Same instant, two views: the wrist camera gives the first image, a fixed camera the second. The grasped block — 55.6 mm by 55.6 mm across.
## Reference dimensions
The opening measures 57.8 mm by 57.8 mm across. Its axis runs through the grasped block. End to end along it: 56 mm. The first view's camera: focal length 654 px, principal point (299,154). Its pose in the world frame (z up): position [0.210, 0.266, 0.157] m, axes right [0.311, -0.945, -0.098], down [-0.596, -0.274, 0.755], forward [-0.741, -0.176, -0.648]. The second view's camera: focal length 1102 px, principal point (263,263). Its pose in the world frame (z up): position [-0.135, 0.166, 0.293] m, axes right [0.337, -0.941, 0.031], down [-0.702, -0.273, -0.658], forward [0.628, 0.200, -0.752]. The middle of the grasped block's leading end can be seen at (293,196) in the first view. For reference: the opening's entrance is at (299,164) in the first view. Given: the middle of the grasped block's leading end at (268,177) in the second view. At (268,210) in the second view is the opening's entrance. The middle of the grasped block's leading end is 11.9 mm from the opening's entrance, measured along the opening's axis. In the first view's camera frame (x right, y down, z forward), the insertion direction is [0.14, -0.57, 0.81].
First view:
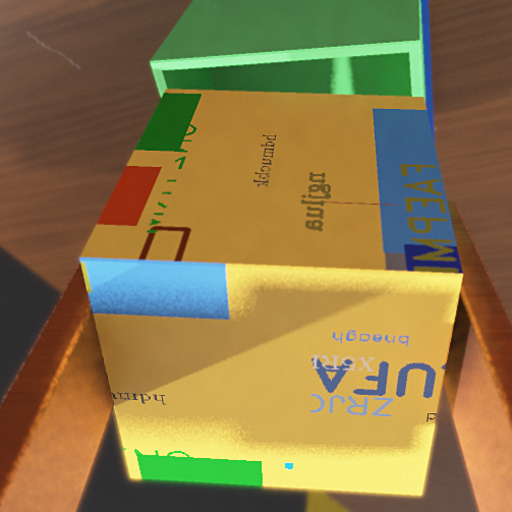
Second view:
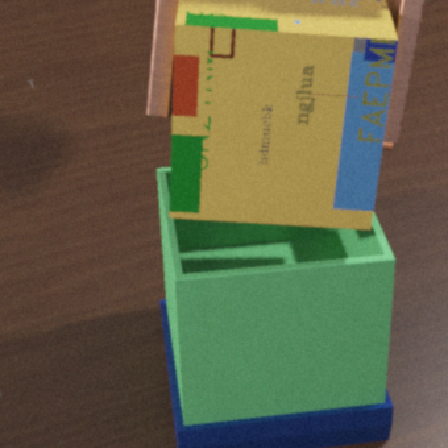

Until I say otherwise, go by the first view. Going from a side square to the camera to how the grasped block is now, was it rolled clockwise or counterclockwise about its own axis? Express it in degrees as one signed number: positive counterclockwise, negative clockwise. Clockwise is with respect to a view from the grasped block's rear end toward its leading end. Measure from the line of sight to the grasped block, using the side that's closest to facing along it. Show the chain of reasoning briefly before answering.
Across its leading end, its midline runs from (178,192) to (411,201)
Square to the camera, that would run from (177,183) to (409,209)
So it's rolled about 5° counterclockwise
Final answer: 5
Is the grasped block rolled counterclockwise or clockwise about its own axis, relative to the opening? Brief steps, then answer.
Across its leading end, its midline runs from (178,192) to (411,201)
Matched to the opening, that would run from (181,206) to (411,186)
So it's rolled about 9° clockwise
Final answer: Clockwise
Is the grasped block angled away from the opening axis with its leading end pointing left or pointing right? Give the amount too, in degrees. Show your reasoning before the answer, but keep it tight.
Leading end at (293,196)
50 mm back along its center line: (274,365)
If it were straight, that would be at (252,373)
The difference has a component of 20.1 px right
At about 5.71 px/mm, that's 20.1 / 5.71 = 3.5 mm
Its rear end leans asin(3.5 / 50) = 4° that way, so its leading end points left
Final answer: Left, 4°
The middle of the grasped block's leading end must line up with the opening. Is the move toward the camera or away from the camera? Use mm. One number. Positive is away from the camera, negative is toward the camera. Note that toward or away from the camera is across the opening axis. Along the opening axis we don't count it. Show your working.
The first view: leading end at (293,196), opening at (299,164)
The second view: leading end at (268,177), opening at (268,210)
Let g be the gap along the axis, d the offset away from the first view's camera, and s the offset to the right in the first view
s ≈ 0.4 mm
In the first view it looks 7.8 mm out along the axis: 0.6 g + 0.8 d = 7.8
In the second view it looks 9.6 mm out along the axis: 0.85 g - 0.52 d - 0.1 s = 9.6
Solving: g = 11.9 mm, d = 0.9 mm
Final answer: -0.9
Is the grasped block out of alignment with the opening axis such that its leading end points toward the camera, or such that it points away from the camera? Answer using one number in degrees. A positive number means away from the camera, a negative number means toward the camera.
4
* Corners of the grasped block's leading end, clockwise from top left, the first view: (166,88), (423,96), (400,287), (188,278)
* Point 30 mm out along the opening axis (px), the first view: (280,246)
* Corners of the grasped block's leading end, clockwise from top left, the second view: (180,131), (354,142), (370,230), (168,218)
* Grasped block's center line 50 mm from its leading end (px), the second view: (282,14)
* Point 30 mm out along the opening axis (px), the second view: (267,121)
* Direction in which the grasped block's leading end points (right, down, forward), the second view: [-0.07, 0.85, 0.53]
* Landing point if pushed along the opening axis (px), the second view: (269,211)
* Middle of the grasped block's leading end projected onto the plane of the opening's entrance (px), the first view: (300,167)
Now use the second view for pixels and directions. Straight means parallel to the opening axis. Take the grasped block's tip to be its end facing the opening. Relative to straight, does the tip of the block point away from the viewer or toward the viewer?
toward
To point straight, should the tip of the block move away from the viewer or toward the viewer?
away
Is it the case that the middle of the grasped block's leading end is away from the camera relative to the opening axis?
No
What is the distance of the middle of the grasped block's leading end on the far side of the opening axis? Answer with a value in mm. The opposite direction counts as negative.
-0.9
